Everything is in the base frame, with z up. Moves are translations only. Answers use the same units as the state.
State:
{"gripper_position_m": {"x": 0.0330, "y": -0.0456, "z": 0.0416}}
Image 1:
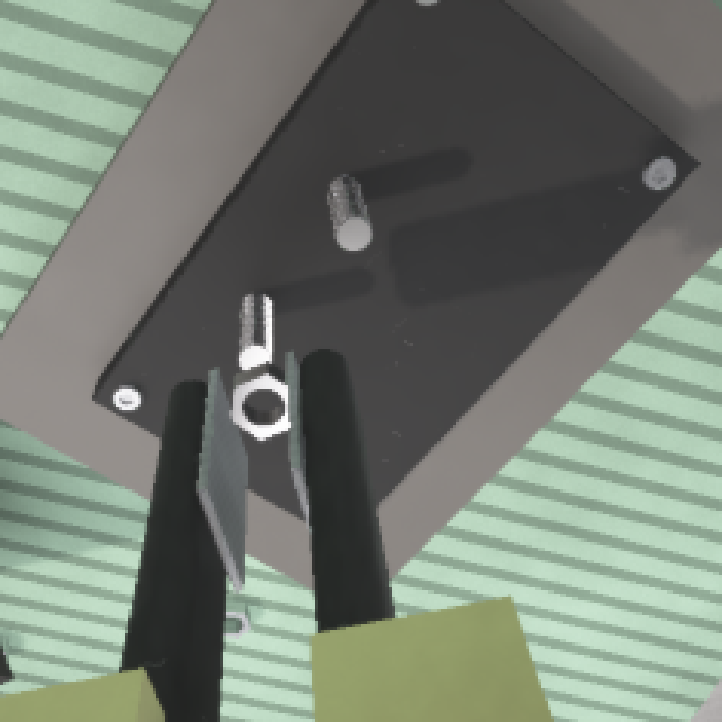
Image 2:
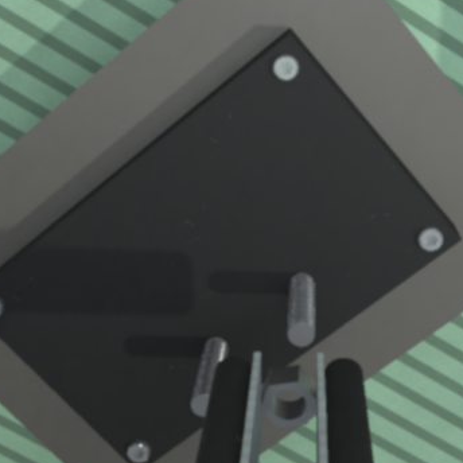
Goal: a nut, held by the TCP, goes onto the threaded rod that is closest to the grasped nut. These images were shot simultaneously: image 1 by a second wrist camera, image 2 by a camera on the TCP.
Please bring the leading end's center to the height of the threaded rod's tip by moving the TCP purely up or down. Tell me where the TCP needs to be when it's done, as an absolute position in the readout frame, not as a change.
{"x": 0.0330, "y": -0.0456, "z": 0.0264}
